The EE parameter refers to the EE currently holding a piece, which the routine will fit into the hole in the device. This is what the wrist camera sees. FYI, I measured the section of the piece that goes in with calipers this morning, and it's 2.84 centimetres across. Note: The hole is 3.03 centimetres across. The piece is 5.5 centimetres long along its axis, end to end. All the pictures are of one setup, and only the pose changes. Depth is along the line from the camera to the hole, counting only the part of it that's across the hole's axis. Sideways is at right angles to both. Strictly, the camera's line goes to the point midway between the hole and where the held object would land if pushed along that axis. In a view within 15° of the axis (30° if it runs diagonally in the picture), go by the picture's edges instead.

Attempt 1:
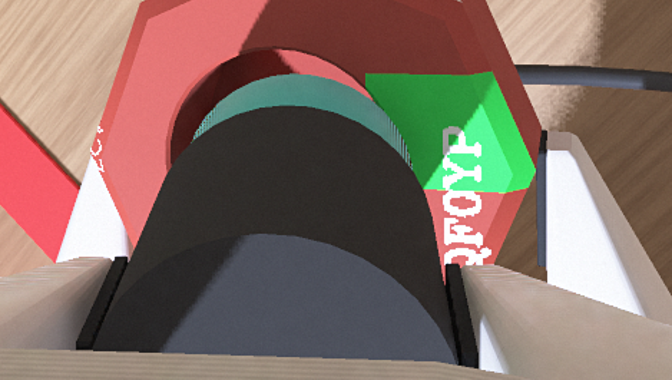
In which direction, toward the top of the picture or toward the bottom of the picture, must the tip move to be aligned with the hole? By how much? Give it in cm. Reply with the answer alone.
0.0 cm
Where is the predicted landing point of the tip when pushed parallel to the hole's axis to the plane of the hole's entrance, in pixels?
(306, 169)

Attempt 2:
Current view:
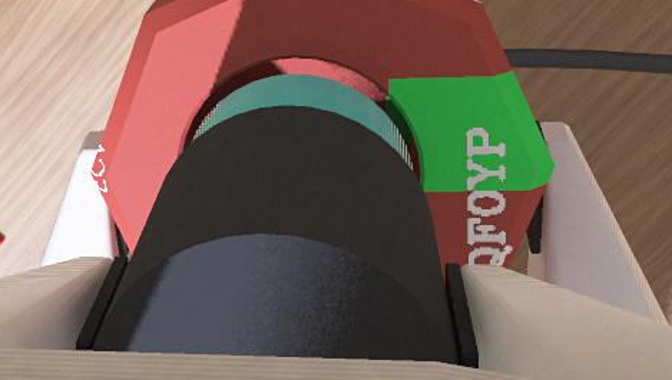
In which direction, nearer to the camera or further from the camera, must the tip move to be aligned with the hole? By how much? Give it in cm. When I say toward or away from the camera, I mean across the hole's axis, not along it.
0.0 cm
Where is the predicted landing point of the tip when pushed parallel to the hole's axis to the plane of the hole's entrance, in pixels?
(298, 175)

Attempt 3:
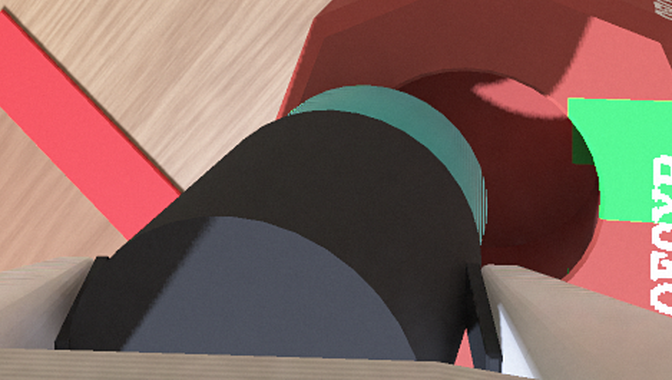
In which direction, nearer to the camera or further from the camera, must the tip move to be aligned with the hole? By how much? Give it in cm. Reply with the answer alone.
0.5 cm nearer
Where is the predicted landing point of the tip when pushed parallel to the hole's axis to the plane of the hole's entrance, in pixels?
(372, 191)

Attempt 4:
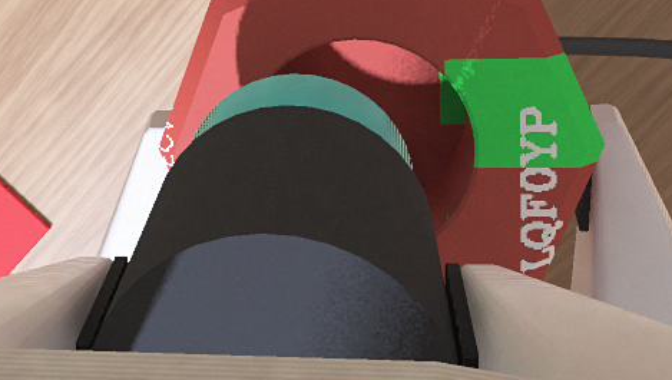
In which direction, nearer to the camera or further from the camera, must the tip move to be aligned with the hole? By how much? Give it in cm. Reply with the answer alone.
0.1 cm nearer
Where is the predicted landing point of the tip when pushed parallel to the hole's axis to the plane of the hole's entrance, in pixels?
(303, 152)

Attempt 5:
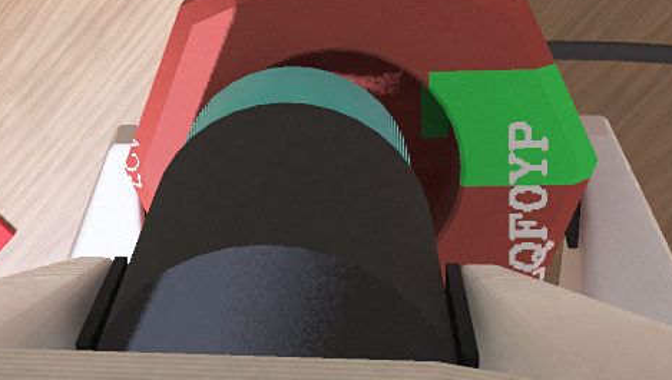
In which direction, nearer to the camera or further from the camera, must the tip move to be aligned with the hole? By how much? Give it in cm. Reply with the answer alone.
0.1 cm nearer
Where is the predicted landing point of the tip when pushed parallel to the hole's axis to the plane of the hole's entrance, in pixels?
(295, 170)

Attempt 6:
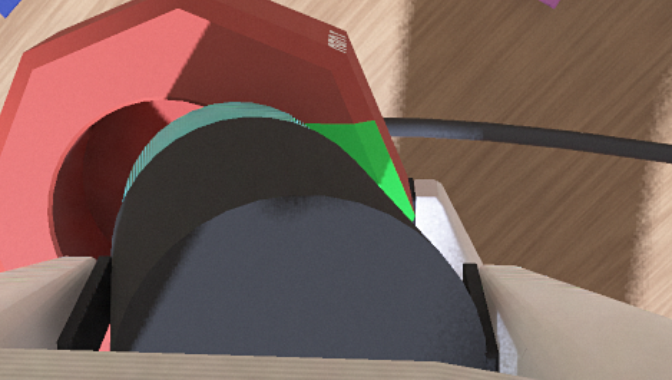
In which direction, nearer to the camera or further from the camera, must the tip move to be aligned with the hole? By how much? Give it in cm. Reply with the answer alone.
0.5 cm further
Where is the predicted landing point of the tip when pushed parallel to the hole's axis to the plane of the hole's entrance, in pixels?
(236, 205)
